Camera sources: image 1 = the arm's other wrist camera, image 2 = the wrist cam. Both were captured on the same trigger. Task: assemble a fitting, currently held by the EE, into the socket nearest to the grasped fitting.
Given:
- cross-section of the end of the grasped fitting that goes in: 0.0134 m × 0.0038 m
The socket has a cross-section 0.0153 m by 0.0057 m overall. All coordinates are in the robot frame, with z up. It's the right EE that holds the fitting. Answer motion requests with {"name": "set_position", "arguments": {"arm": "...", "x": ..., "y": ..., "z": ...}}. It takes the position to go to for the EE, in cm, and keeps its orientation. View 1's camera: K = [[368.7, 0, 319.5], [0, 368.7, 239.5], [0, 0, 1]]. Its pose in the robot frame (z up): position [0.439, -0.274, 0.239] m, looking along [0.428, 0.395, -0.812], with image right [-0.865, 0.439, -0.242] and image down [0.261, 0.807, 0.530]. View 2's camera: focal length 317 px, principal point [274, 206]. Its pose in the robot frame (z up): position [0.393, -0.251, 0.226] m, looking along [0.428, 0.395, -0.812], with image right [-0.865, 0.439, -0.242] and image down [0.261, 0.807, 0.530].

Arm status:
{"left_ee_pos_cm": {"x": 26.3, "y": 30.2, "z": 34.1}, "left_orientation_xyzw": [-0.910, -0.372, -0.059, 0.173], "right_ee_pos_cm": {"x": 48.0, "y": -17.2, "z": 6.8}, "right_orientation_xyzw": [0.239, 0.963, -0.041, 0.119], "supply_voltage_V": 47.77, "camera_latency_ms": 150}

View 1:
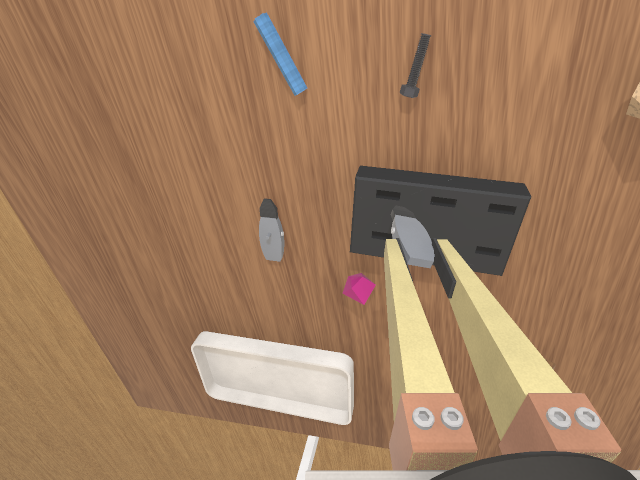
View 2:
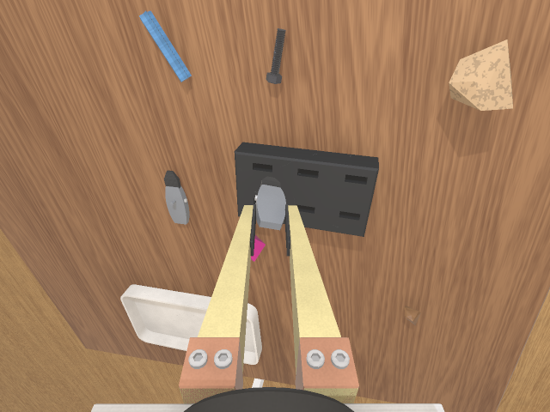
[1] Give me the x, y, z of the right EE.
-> {"x": 48.0, "y": -17.2, "z": 6.8}

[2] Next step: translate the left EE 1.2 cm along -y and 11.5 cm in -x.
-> {"name": "set_position", "arguments": {"arm": "left", "x": 14.8, "y": 29.0, "z": 34.1}}

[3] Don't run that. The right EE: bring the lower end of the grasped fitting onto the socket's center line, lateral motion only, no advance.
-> {"name": "set_position", "arguments": {"arm": "right", "x": 48.6, "y": -17.9, "z": 6.8}}
